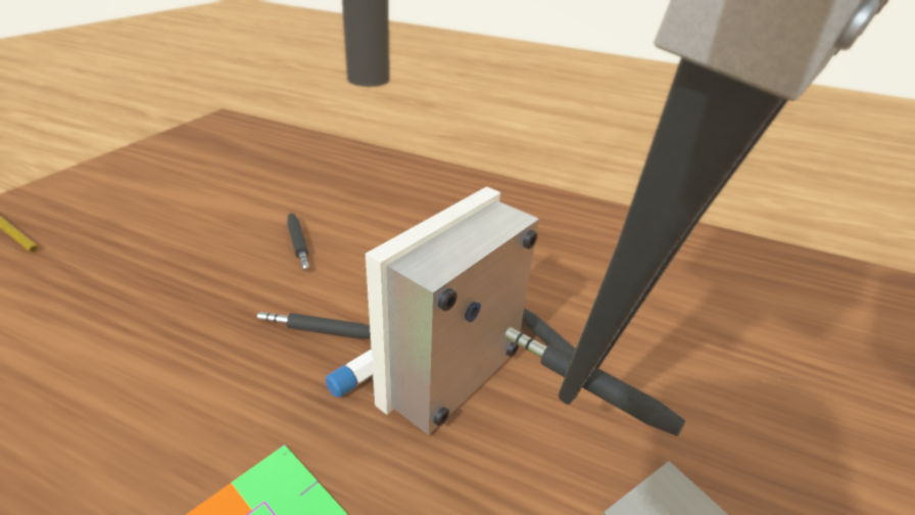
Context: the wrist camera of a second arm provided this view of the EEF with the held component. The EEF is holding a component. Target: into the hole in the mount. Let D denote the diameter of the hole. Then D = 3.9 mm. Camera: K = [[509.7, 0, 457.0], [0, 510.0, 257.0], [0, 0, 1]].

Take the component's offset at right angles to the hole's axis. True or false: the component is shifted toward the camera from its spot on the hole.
True
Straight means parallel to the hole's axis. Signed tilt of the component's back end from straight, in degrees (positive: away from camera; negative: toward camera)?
-5°
